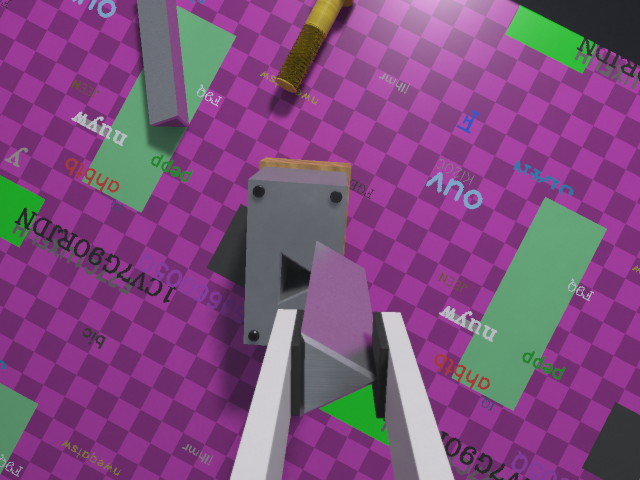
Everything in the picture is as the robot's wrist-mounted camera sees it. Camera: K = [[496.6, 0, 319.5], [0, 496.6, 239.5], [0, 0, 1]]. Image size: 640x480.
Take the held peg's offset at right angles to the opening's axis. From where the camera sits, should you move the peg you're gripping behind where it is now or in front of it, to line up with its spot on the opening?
Behind
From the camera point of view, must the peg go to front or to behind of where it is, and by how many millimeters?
To behind, 19.6 mm
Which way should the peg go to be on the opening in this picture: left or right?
left
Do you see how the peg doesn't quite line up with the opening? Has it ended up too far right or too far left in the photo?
It's ended up too far right.
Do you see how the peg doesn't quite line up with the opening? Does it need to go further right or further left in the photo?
It needs to go further left.
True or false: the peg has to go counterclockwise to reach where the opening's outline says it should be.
False.
